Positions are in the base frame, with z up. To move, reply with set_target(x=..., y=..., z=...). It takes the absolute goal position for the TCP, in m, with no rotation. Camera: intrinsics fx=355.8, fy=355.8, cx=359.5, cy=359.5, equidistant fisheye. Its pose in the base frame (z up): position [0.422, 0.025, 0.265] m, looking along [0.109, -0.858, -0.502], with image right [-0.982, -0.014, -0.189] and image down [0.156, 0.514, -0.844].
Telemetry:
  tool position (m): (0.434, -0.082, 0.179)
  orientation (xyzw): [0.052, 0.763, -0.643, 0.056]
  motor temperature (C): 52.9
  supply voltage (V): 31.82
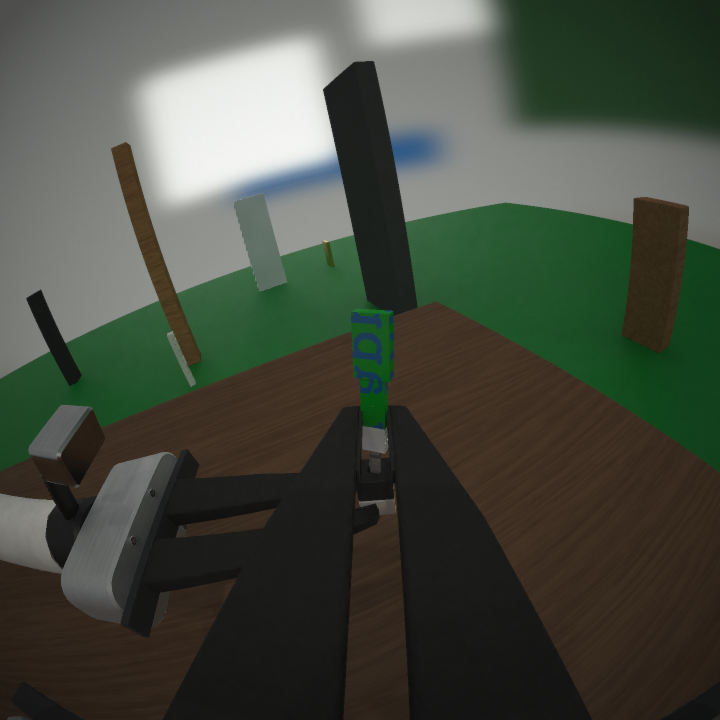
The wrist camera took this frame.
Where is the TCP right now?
(0.434, -0.082, 0.179)
